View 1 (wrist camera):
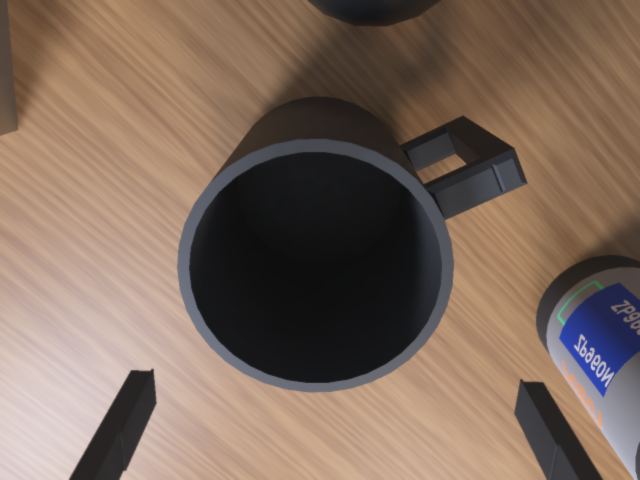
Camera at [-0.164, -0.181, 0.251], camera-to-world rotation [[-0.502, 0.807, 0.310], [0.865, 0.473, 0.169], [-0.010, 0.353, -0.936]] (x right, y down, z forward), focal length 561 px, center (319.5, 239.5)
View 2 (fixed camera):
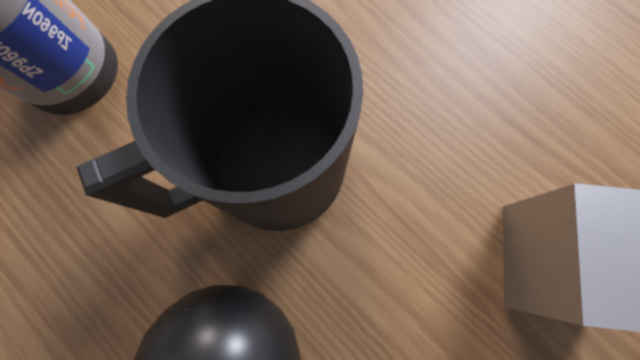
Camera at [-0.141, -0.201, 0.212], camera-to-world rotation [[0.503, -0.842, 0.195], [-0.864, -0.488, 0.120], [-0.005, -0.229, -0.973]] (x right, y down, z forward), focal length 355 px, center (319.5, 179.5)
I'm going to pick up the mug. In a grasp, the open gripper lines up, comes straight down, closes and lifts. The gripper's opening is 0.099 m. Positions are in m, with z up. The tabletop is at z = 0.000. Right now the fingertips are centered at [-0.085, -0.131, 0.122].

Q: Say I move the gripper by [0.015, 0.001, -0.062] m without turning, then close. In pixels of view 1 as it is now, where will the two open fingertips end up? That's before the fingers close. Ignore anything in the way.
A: [187, 318] and [444, 326]

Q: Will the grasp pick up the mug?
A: No

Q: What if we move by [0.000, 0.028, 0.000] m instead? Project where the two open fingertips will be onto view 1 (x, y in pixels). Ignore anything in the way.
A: [246, 428] and [597, 438]

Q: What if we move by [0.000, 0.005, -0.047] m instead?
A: [207, 312] and [486, 320]
